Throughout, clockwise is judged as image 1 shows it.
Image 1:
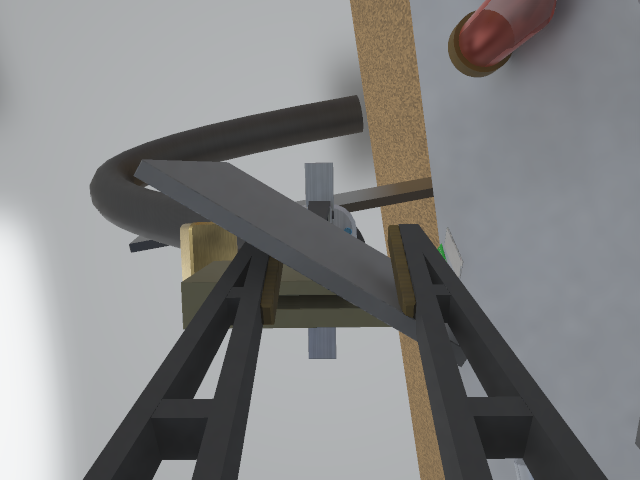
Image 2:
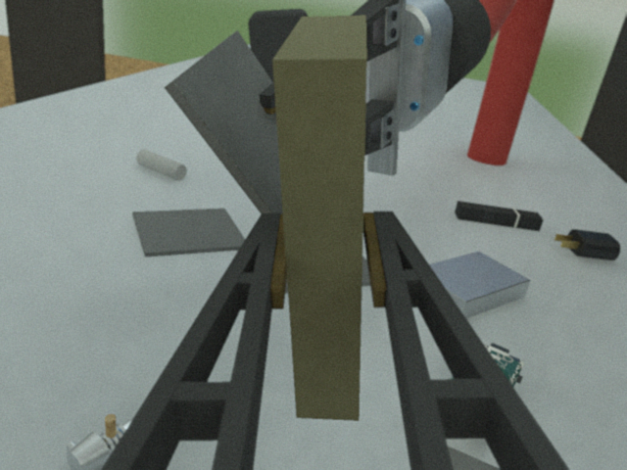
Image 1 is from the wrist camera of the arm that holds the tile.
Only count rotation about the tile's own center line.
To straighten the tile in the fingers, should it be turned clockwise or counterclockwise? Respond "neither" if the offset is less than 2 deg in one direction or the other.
Counterclockwise
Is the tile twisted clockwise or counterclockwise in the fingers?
Clockwise
